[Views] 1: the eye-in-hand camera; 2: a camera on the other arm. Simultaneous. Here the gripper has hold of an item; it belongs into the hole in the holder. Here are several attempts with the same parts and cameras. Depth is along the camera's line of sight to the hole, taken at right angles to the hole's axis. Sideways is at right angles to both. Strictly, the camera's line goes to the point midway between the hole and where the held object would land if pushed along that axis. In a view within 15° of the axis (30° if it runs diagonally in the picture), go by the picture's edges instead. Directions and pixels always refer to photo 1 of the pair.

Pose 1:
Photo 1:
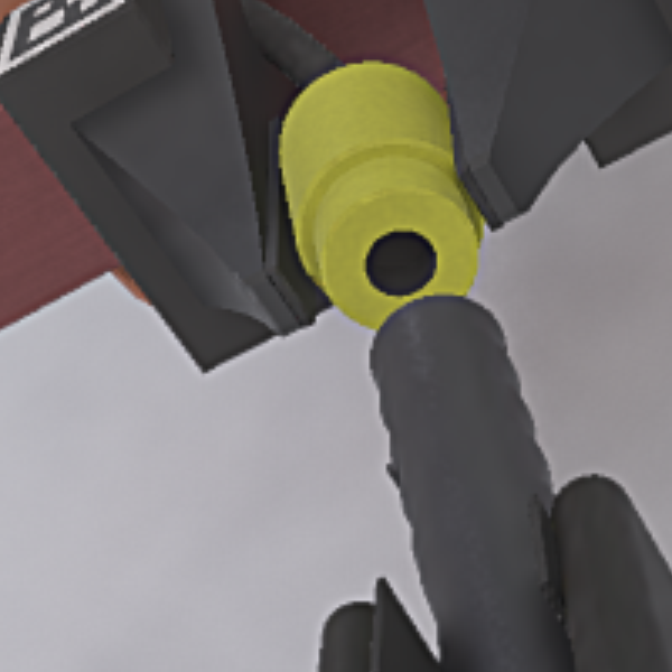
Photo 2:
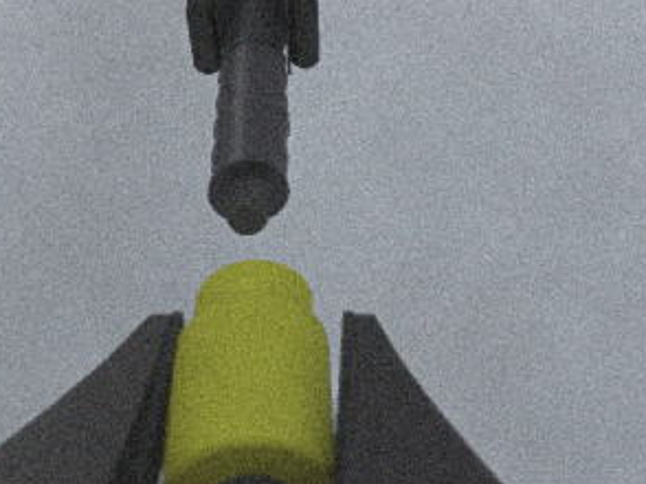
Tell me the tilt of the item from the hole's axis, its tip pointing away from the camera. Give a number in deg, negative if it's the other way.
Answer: 0
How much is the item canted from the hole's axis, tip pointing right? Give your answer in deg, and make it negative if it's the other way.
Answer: 0
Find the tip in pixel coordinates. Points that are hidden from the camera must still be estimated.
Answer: (428, 322)
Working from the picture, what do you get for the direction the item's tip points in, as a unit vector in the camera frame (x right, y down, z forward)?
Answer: [-0.13, -0.60, 0.79]

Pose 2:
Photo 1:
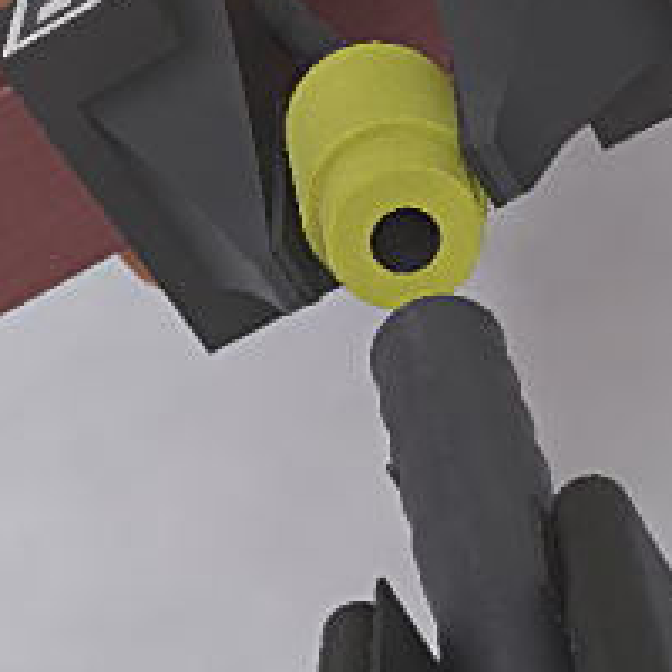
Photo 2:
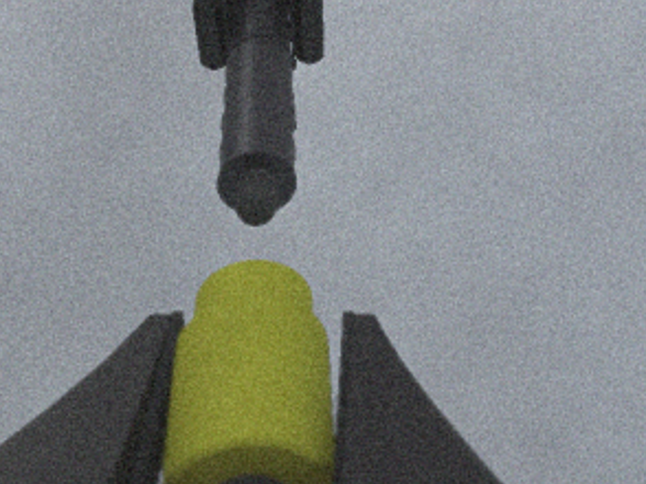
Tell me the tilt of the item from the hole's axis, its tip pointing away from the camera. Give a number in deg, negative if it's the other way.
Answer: 0
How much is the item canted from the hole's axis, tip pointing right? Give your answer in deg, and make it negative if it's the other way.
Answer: 0
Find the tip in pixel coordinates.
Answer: (428, 322)
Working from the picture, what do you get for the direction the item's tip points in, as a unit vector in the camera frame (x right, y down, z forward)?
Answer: [-0.13, -0.60, 0.79]

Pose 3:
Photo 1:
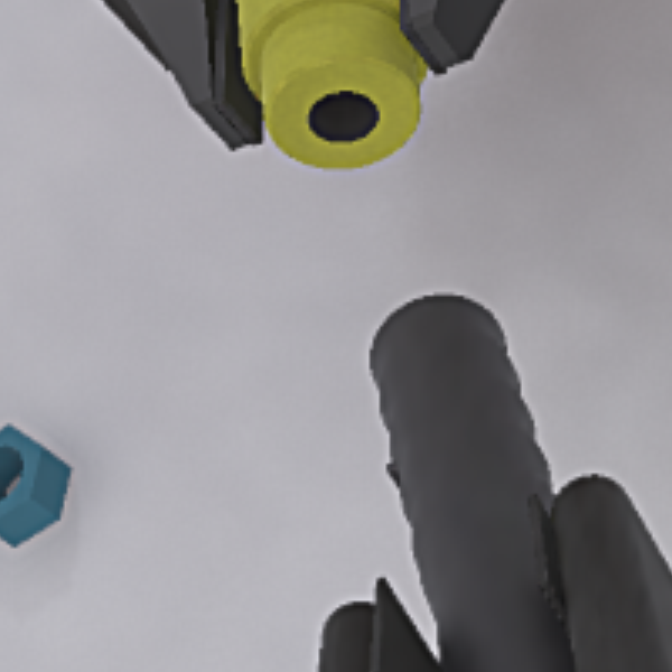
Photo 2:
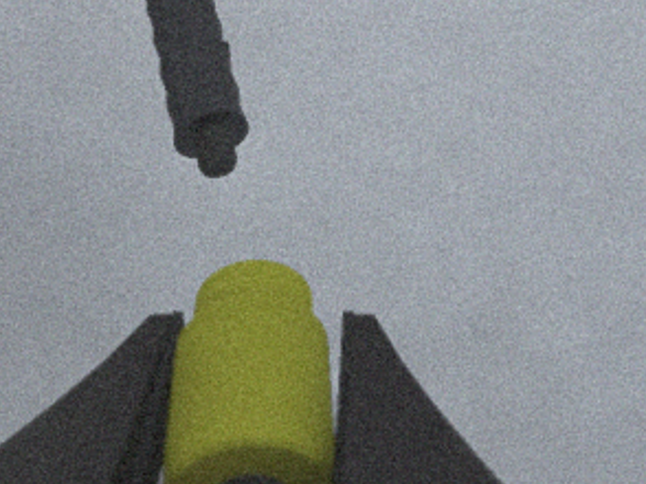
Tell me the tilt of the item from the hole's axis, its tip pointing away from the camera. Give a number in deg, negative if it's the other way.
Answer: 22
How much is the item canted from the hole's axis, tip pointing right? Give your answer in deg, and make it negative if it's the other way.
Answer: -4
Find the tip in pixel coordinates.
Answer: (428, 322)
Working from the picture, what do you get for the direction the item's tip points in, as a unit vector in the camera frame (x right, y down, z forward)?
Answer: [-0.13, -0.60, 0.79]

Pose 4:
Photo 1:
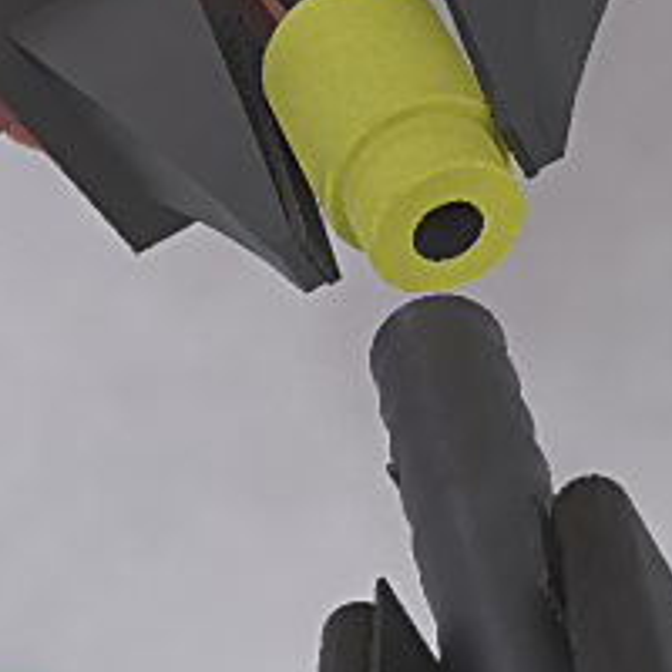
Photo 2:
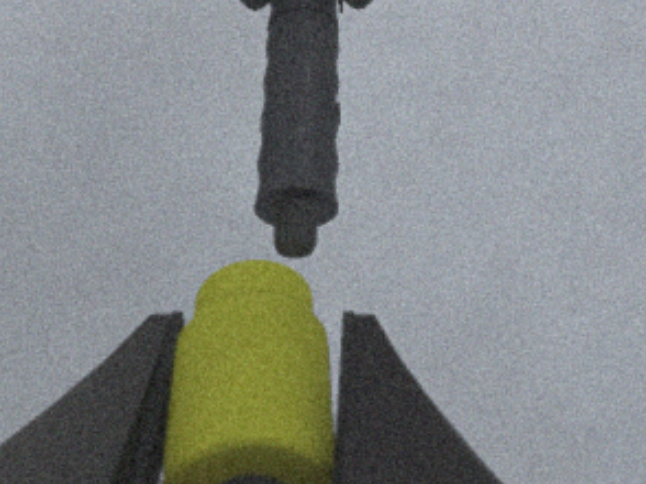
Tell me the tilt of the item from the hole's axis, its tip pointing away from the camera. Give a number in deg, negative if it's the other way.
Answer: 19
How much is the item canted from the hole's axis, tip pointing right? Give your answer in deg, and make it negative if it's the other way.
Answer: 5
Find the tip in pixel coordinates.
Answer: (428, 322)
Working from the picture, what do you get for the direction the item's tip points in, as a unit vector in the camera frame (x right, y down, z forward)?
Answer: [-0.13, -0.60, 0.79]

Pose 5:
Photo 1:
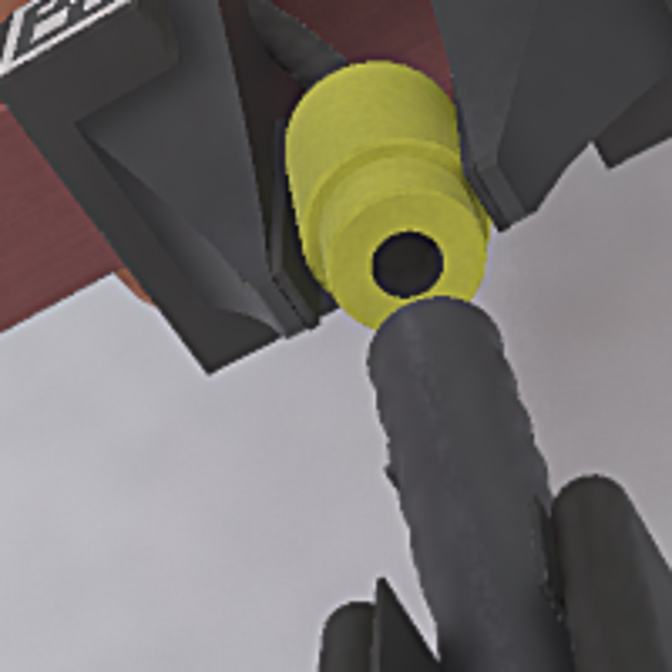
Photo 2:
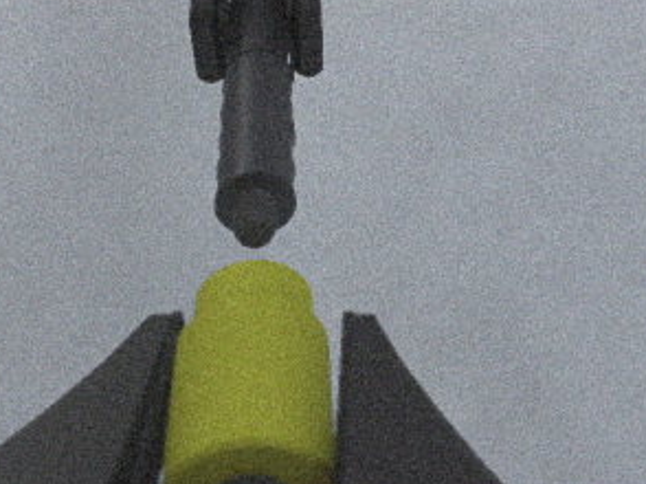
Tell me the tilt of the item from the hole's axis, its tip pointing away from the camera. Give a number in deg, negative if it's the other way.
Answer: 0
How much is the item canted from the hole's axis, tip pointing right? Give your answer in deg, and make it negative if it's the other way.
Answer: 0
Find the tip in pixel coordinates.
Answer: (425, 325)
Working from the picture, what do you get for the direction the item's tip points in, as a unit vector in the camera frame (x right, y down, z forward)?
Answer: [-0.14, -0.60, 0.79]
